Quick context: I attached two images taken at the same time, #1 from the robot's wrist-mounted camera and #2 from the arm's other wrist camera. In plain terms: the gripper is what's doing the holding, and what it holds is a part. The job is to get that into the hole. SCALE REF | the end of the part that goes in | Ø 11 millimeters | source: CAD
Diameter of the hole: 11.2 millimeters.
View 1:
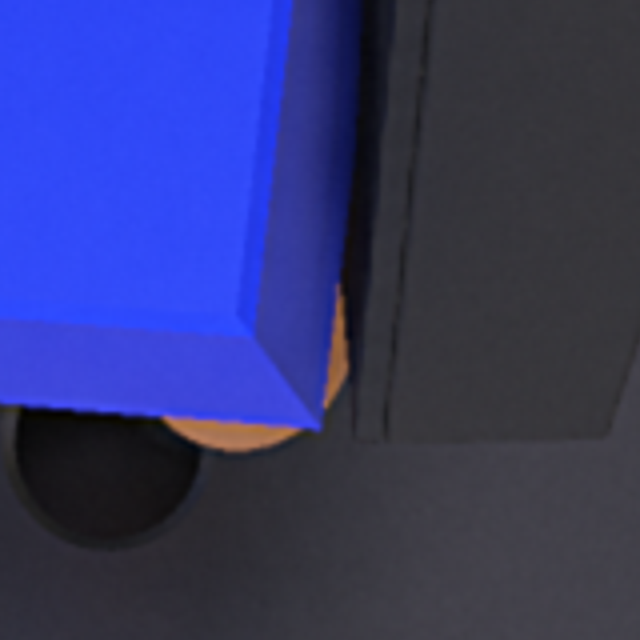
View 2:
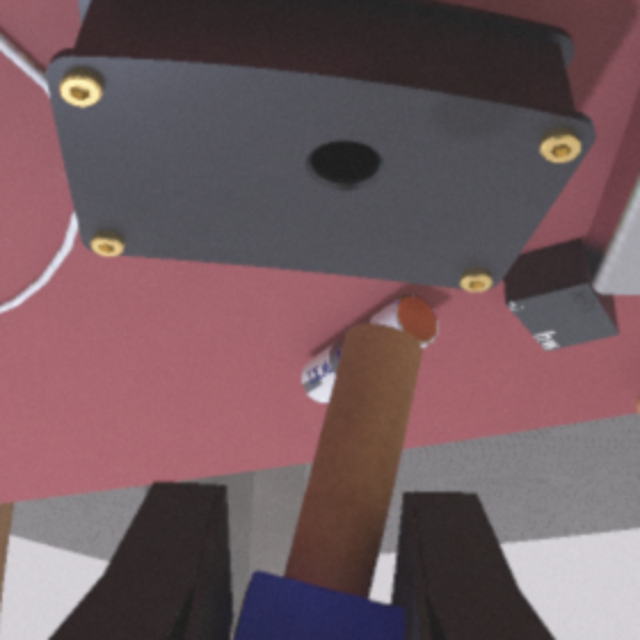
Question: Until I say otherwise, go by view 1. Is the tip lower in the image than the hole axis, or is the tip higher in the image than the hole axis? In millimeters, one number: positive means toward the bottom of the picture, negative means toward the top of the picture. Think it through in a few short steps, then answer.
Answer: Tip at [241, 330], hole at [109, 439]
Gap along the axis ≈ 31.9 mm
Pushed straight in, it lands at [210, 430]
Its miss has a component of 9.1 px toward the top of the picture
Scale that way ≈ 17.7 px/mm
Offset = 9.1 / 17.7 = 0.5 mm
=> -0.5

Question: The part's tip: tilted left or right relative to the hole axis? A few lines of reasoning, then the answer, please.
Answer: Tip at [241, 330]
30 mm back along its center line: [128, 178]
If it were straight, that would be at [288, 184]
The difference has a component of 159.9 px left
At about 26.32 px/mm, that's 159.9 / 26.32 = 6.1 mm
Its rear end leans asin(6.1 / 30) = 12° that way, so its tip points right
=> Right

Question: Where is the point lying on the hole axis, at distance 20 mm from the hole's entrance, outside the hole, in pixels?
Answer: [114, 382]

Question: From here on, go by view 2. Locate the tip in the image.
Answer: [384, 344]

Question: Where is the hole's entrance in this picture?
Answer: [345, 166]

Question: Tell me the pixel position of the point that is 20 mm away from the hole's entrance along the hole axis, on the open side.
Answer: [342, 271]

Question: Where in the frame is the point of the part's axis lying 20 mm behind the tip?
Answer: [352, 478]

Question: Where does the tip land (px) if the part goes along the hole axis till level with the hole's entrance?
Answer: [382, 166]

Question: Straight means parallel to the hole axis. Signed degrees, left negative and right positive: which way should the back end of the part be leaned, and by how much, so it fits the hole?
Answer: +12°

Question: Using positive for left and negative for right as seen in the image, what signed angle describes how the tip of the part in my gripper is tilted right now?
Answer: -12°
